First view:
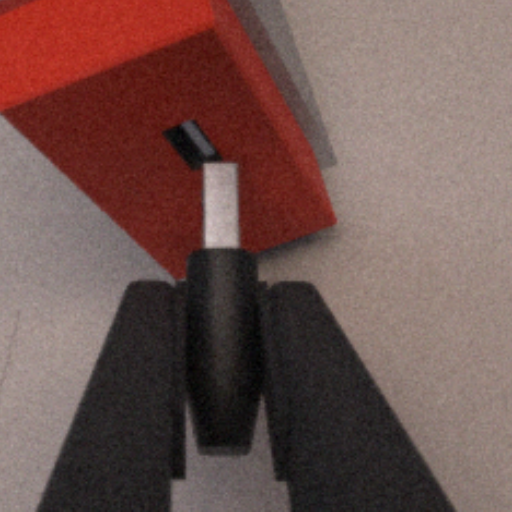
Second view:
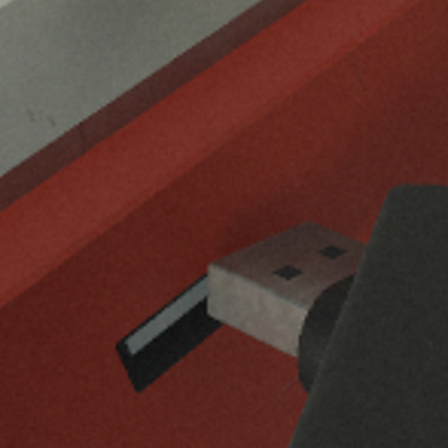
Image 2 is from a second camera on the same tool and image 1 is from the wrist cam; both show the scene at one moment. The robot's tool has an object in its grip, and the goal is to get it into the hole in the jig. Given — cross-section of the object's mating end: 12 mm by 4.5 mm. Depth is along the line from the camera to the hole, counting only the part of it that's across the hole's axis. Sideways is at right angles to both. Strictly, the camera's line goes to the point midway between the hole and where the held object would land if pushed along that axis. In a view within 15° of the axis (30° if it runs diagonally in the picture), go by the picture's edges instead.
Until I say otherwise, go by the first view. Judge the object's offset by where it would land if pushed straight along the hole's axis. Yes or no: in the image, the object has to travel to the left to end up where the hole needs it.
Yes
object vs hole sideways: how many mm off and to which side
2 mm, right
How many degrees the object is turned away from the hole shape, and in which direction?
20° clockwise
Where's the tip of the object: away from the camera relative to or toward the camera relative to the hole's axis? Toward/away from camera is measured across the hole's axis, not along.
Away
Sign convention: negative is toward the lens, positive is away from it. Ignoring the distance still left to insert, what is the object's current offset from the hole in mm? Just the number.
7
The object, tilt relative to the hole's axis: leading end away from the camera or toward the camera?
Toward
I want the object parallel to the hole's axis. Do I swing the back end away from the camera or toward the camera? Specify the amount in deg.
Toward, 9°
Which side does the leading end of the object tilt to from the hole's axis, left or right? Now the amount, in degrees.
Right, 13°
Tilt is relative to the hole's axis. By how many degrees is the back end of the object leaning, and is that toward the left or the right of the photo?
13°, toward the left.
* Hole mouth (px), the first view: [193, 146]
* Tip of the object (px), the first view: [218, 177]
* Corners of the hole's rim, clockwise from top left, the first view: [159, 131], [194, 118], [224, 159], [192, 171]
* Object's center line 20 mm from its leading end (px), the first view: [221, 328]
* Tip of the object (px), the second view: [258, 265]
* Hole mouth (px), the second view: [184, 322]
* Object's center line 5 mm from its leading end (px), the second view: [303, 285]
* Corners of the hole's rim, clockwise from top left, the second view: [113, 345], [229, 253], [251, 301], [137, 395]
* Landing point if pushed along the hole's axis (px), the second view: [247, 262]
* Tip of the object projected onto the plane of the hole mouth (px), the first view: [216, 167]
